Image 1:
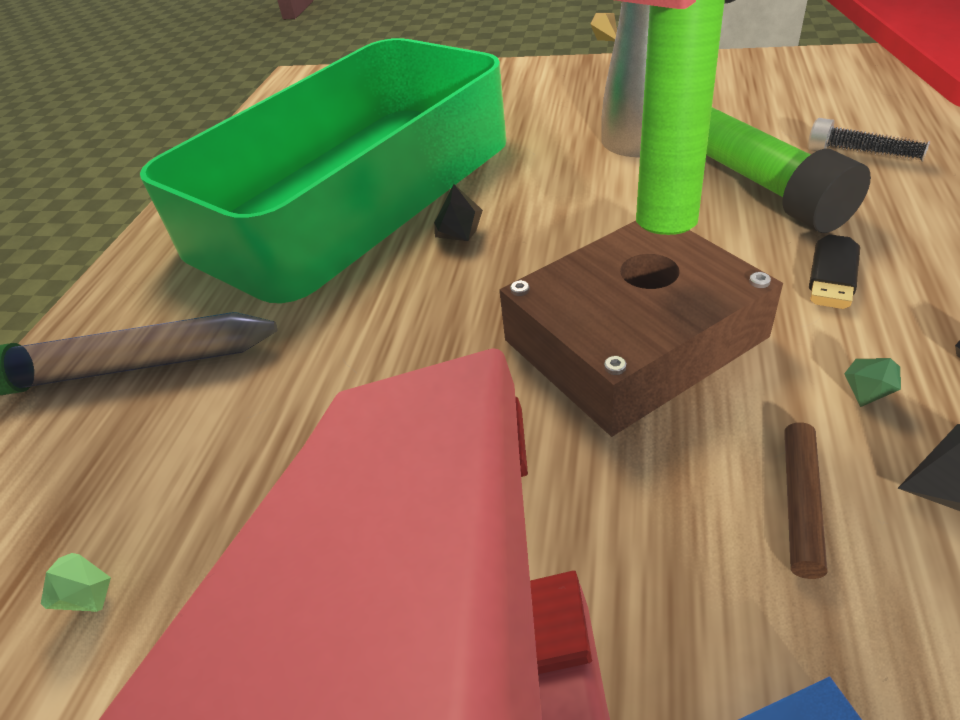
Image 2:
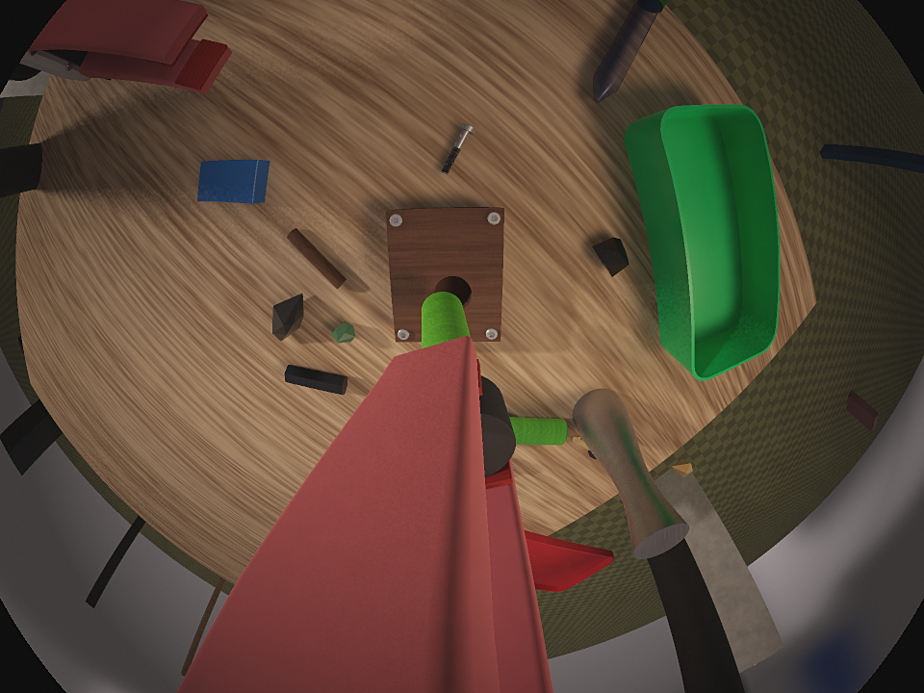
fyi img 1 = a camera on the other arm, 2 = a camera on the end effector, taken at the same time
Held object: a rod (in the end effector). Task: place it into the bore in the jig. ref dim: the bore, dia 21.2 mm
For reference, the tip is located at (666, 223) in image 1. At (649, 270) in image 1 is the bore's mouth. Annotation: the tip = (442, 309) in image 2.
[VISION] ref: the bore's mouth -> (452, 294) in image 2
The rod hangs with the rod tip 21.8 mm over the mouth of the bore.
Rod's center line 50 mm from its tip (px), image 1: (680, 68)
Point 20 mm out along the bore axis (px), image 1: (653, 224)
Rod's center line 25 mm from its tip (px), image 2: (445, 334)
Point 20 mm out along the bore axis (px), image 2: (451, 305)
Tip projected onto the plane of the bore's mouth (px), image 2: (444, 296)
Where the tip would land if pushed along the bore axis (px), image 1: (661, 275)

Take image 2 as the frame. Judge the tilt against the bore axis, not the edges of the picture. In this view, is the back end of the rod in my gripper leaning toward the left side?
No

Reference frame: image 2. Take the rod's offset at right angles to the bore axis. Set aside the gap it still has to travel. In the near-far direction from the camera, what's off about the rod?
It's too far from the camera.

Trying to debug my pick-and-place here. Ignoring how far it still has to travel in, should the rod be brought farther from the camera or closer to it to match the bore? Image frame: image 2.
Closer

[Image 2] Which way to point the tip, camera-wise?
Away from the camera.

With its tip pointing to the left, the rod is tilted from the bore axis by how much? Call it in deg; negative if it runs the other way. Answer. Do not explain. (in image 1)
0
